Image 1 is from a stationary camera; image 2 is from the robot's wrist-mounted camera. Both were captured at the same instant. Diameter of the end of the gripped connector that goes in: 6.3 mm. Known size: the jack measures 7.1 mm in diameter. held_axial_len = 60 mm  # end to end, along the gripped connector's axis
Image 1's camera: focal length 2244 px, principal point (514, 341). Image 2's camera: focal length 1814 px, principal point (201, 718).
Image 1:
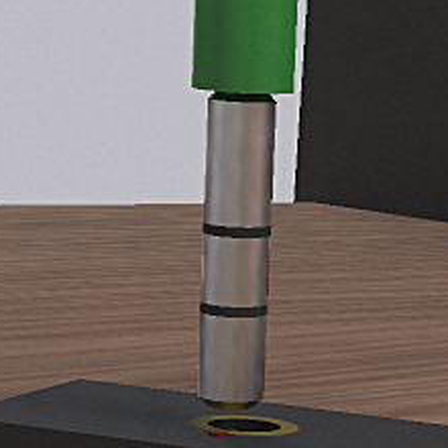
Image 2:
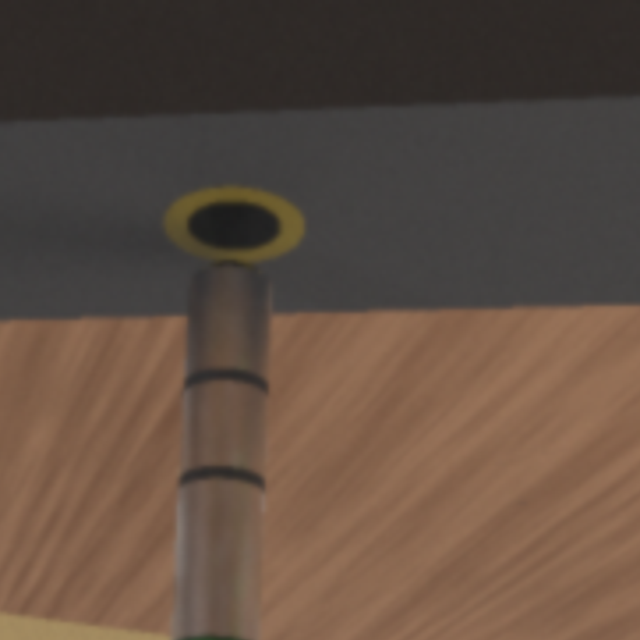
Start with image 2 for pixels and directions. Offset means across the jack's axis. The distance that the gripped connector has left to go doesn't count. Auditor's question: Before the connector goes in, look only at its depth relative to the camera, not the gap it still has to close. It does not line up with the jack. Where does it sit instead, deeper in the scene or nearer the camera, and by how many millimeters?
Deeper in the scene, 3 mm

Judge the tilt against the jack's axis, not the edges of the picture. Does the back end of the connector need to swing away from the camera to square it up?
No
